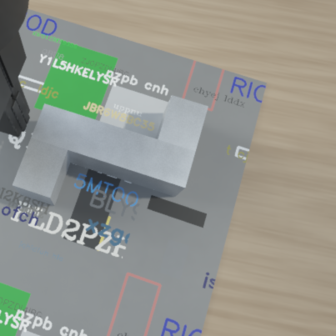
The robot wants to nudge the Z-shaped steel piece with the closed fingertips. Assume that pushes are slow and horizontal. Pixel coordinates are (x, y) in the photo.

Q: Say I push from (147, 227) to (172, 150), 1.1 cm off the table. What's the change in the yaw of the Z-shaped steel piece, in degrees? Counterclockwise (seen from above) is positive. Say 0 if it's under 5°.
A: 29
